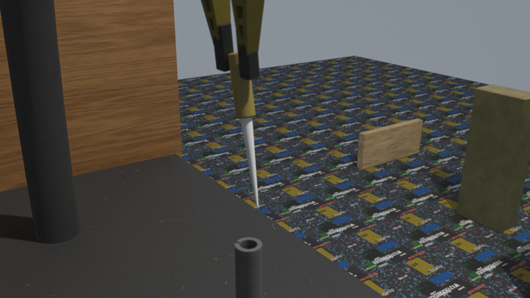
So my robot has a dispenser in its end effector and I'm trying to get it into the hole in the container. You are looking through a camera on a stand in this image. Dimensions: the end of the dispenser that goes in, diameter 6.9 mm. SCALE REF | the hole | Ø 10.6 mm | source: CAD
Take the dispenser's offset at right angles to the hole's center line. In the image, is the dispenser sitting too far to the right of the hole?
Yes

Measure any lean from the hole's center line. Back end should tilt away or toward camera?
toward

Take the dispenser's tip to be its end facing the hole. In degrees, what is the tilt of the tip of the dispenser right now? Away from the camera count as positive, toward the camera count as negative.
-12°

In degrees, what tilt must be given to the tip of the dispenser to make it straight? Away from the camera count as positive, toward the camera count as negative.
+12°

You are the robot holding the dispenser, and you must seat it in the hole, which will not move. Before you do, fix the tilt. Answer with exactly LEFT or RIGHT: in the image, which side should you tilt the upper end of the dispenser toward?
RIGHT

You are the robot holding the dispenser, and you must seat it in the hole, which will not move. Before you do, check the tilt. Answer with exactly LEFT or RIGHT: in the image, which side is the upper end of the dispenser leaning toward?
LEFT
